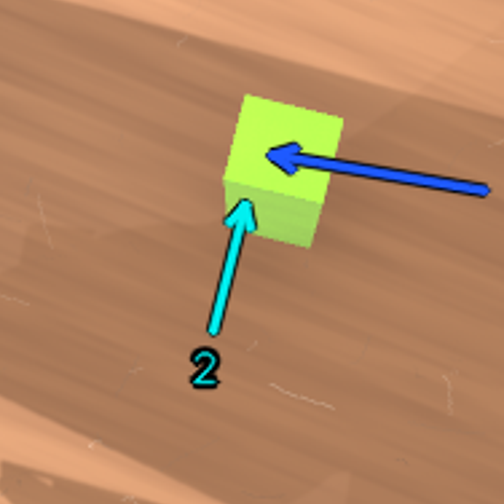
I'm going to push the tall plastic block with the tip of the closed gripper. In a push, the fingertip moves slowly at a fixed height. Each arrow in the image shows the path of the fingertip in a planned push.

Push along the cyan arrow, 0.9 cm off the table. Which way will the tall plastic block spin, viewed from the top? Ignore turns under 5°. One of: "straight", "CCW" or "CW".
CW
